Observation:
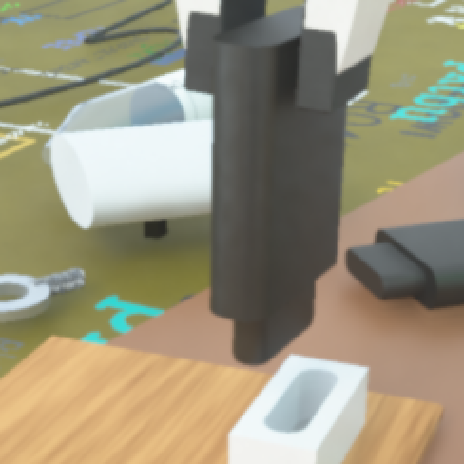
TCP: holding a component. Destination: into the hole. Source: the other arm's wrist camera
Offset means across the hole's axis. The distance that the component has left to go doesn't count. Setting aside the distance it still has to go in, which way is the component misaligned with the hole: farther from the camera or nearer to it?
Farther
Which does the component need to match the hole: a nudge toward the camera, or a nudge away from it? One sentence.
It needs a nudge toward the camera.
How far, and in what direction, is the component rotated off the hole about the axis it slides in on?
7 degrees clockwise
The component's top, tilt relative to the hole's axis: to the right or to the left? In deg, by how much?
right, 1°
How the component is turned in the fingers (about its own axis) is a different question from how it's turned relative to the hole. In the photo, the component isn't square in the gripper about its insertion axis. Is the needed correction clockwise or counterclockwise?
Counterclockwise
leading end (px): (274, 339)
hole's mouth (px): (302, 399)
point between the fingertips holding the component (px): (277, 90)
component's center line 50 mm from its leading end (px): (286, 35)
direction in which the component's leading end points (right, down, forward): [-0.02, 0.88, 0.48]
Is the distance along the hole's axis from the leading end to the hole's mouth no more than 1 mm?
no
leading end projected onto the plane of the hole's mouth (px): (272, 392)
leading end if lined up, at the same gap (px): (304, 346)
